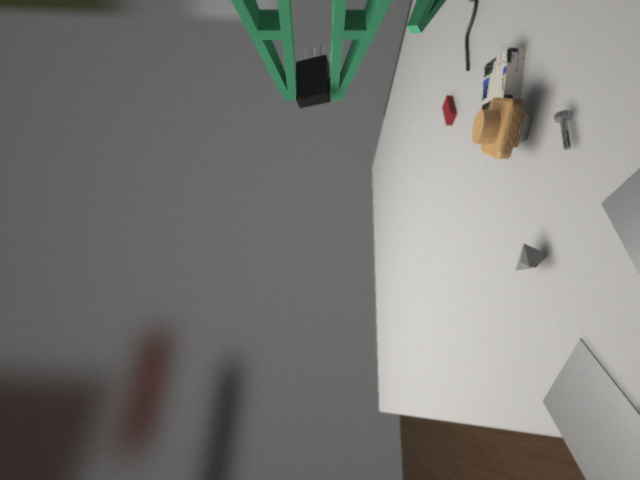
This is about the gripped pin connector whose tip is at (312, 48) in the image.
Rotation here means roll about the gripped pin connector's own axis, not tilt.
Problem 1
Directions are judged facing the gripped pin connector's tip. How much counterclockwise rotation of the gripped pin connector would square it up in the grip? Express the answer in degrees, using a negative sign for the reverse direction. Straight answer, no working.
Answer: 16
